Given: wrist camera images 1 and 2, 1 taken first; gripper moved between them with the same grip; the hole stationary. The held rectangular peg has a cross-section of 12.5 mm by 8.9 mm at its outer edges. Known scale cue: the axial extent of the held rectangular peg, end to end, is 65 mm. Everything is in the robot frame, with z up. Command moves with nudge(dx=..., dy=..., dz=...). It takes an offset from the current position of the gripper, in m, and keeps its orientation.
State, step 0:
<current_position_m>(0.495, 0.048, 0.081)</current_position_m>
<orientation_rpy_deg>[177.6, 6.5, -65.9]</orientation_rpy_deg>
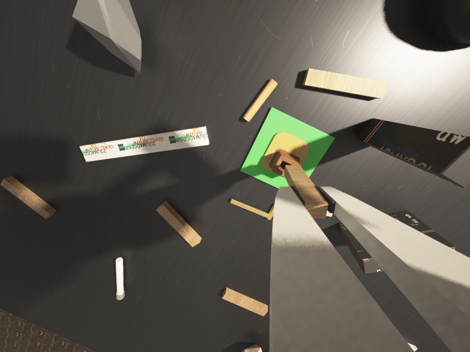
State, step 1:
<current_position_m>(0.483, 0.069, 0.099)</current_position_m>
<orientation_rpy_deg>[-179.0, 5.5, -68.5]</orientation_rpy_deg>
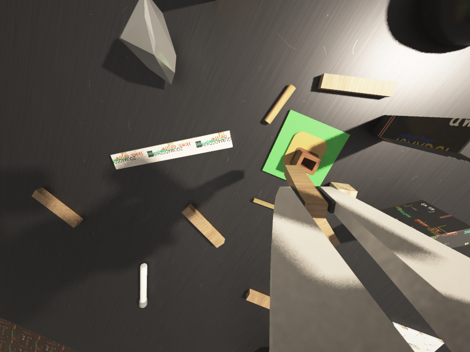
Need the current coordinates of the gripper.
(0.483, 0.069, 0.099)

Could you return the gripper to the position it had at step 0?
nudge(dx=0.012, dy=-0.021, dz=-0.018)

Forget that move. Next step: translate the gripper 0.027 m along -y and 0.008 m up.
nudge(dx=0.000, dy=-0.027, dz=0.008)
